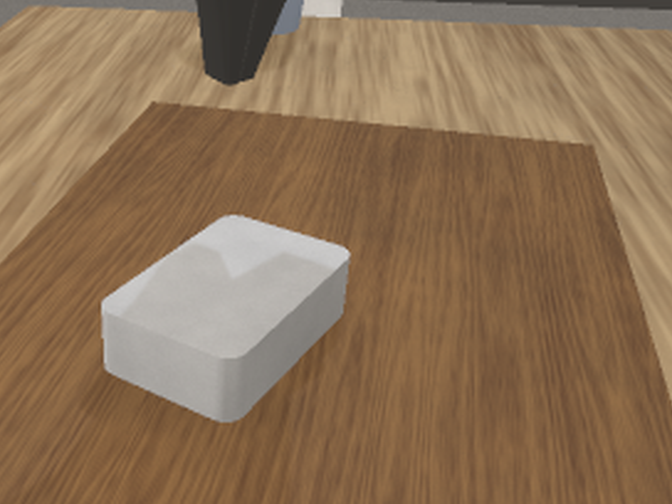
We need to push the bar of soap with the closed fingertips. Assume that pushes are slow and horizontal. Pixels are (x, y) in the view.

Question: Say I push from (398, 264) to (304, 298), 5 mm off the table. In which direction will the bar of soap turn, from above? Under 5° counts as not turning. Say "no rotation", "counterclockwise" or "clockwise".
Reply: no rotation
